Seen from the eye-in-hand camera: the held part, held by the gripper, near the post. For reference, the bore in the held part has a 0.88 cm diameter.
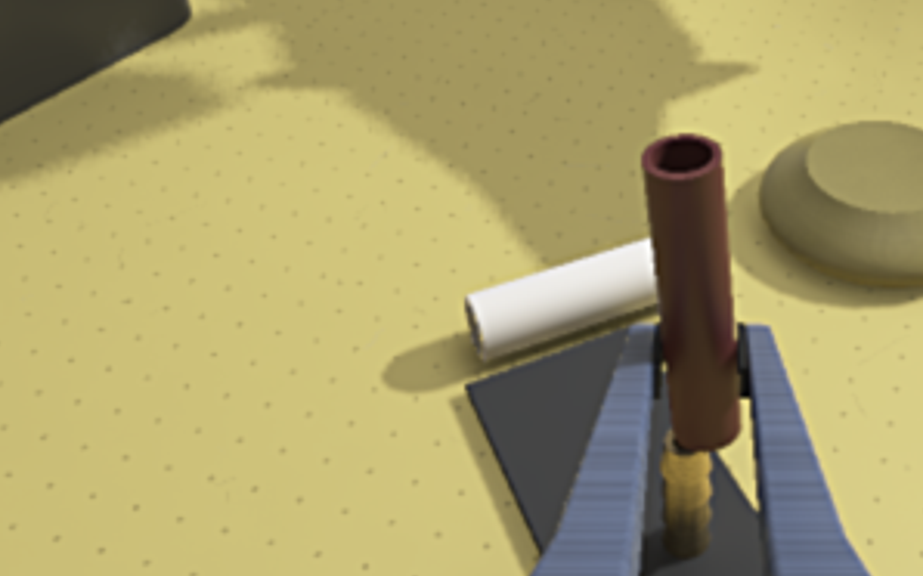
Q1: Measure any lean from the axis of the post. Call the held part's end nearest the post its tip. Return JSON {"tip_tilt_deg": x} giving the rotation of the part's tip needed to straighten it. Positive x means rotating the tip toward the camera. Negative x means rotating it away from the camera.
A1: {"tip_tilt_deg": -2}
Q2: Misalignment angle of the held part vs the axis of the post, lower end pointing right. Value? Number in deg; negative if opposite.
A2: 4
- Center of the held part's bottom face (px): (707, 426)
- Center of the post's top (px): (685, 440)
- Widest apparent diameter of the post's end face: 41 px
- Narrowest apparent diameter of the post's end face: 32 px
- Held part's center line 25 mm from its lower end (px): (696, 307)
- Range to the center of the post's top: 19.8 cm
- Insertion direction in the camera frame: [0.00, 0.84, 0.54]
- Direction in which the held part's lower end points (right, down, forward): [0.07, 0.86, 0.50]
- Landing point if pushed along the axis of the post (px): (707, 440)
